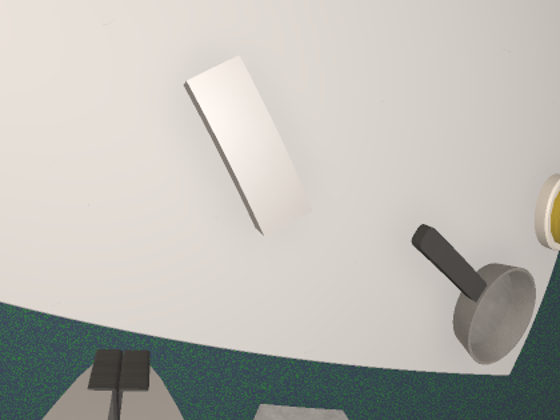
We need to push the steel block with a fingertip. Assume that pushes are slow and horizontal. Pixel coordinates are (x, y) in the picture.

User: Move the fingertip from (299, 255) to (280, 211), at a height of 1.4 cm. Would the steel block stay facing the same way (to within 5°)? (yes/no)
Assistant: yes

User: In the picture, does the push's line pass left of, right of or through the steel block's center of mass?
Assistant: Through it

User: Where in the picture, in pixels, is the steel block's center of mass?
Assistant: (249, 146)

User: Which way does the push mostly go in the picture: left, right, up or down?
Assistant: up
